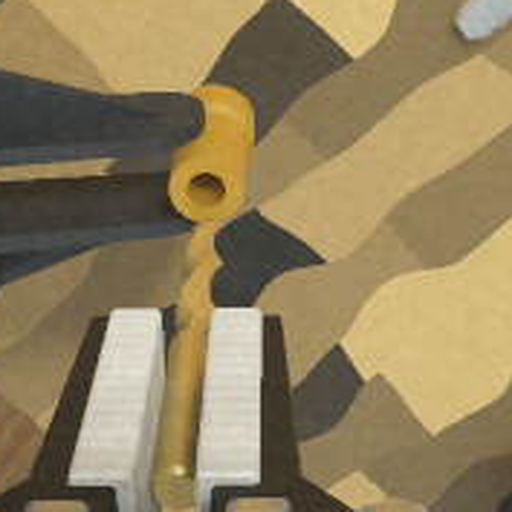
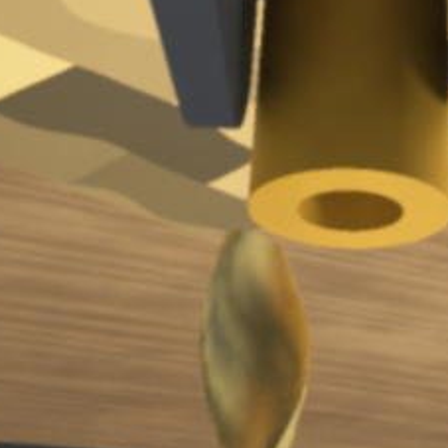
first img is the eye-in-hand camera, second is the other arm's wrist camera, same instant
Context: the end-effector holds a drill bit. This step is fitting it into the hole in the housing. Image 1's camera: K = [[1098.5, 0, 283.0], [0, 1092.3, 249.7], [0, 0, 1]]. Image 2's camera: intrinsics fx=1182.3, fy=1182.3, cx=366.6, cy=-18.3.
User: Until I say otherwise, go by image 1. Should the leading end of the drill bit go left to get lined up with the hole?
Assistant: yes

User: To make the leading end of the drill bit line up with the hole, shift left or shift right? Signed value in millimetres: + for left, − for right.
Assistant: 0.9

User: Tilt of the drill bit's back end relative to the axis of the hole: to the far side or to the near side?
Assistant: near side

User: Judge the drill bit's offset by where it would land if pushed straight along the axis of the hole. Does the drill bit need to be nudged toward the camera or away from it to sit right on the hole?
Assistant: Toward it

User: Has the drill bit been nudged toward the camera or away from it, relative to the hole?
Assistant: Away from it
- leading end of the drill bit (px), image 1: (206, 226)
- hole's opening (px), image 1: (206, 190)
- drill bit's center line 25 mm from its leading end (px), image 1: (199, 289)
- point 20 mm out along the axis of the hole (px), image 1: (199, 243)
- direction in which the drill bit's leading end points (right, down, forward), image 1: [-0.01, -0.45, 0.89]
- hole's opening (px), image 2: (350, 211)
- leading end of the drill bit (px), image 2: (255, 246)
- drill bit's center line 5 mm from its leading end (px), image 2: (255, 320)
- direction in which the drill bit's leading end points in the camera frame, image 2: [-0.05, -0.85, 0.53]
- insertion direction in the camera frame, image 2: [0.02, -0.84, 0.55]
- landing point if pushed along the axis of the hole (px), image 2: (258, 205)
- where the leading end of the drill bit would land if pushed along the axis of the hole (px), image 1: (207, 218)

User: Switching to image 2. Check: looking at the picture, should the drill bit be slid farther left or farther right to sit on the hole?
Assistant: Farther right
